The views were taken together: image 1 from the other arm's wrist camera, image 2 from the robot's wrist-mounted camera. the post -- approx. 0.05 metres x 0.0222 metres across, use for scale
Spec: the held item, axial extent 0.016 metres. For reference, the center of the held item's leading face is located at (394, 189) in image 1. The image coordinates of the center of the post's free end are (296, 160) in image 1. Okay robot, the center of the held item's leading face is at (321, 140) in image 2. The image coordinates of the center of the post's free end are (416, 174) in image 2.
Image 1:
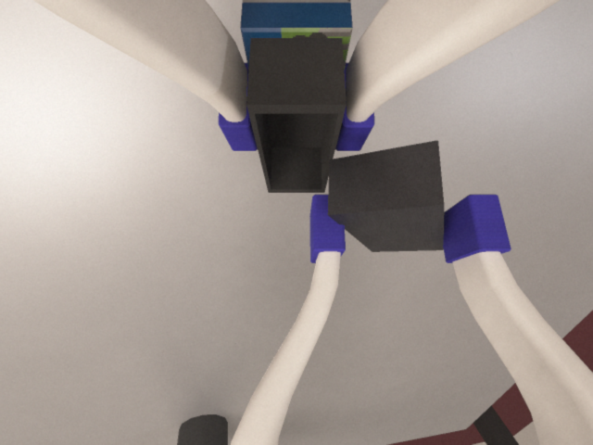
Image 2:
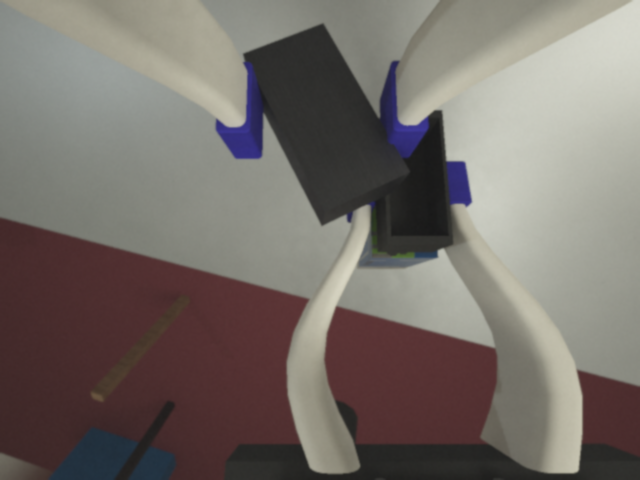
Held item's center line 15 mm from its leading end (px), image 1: (396, 232)
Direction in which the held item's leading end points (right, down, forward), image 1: [0.06, -0.96, 0.27]
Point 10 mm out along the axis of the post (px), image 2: (425, 162)
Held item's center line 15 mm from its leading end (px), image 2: (323, 113)
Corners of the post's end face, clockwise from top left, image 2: (381, 110), (442, 110), (453, 244), (387, 244)
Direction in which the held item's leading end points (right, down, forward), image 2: [-0.05, 0.20, 0.98]
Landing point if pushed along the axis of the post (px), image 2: (321, 146)
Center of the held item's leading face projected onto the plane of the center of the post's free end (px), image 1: (393, 176)

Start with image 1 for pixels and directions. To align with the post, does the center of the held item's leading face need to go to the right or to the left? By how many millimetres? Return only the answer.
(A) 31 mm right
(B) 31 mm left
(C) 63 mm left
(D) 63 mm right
B

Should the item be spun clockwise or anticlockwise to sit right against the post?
clockwise

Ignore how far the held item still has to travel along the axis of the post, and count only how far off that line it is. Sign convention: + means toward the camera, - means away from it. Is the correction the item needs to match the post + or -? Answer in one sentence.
The correction is +.

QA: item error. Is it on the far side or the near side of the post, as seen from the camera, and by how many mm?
Far side, 17 mm

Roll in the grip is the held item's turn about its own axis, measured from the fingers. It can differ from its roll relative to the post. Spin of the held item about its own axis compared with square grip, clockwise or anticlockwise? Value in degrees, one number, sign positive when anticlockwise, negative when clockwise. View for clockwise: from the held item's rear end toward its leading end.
26

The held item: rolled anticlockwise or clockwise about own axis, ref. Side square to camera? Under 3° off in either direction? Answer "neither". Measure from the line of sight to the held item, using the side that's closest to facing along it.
Anticlockwise

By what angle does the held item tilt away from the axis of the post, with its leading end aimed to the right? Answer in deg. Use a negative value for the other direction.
3

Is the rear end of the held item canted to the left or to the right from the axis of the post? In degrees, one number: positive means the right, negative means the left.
-3

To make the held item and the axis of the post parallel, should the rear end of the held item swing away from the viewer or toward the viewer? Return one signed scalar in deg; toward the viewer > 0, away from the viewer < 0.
1
